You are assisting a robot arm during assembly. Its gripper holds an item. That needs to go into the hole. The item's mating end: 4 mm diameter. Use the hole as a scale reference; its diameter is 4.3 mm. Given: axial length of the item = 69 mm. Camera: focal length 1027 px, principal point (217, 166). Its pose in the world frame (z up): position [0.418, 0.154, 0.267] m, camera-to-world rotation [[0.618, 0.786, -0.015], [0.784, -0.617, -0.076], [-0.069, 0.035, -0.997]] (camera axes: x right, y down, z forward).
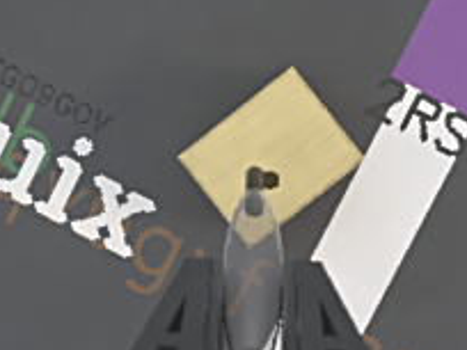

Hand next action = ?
Tilt the item's tail end 21.8 degrees up in the image, pivoting on its tip. Move the item 2.9 mm right and 2.1 mm down in the image. Then guide it straight in.
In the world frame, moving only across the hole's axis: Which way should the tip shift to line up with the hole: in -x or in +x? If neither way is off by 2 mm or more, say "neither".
+x
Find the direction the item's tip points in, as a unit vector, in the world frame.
[-0.31, 0.21, -0.93]
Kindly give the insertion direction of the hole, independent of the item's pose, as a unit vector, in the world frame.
[0.00, 0.00, -1.00]
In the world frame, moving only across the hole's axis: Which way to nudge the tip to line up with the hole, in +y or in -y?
+y
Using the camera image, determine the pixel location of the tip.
(255, 174)
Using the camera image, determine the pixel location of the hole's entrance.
(270, 180)
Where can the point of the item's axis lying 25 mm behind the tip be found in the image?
(253, 228)
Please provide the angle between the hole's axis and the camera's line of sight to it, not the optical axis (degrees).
2.9
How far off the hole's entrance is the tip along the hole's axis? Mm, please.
Can't tell exactly when looking along the axis: about 10 to 34 mm. A side view would help.
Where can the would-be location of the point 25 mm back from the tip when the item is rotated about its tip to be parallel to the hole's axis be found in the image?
(250, 180)
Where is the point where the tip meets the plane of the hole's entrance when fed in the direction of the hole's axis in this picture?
(257, 171)
